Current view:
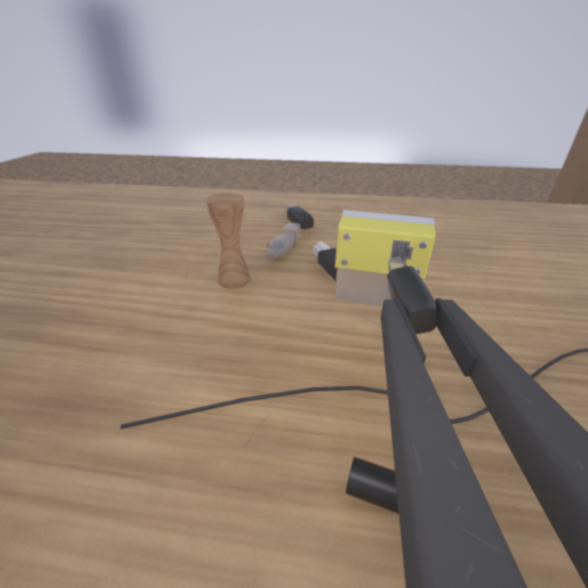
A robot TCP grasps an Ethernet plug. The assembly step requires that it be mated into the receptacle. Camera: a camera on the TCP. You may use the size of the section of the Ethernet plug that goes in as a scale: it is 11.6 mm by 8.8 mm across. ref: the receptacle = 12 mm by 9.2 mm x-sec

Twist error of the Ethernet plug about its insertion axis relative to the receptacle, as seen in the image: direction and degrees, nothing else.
counterclockwise 14°
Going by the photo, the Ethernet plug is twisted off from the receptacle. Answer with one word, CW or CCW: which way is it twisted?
CCW
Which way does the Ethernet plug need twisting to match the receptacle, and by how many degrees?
Clockwise, 14°
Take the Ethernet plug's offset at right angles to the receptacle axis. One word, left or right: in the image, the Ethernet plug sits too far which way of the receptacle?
left
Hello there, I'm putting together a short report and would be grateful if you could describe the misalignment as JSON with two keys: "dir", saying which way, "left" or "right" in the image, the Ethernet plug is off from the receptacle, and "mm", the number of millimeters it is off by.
{"dir": "left", "mm": 2.4}
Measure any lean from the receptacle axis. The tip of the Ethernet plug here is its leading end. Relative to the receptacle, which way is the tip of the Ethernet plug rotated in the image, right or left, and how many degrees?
Left, 15 degrees
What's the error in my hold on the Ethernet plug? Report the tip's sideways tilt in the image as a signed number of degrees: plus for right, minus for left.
-15°
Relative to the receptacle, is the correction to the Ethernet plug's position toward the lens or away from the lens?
Toward the lens
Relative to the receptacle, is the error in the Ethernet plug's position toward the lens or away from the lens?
Away from the lens
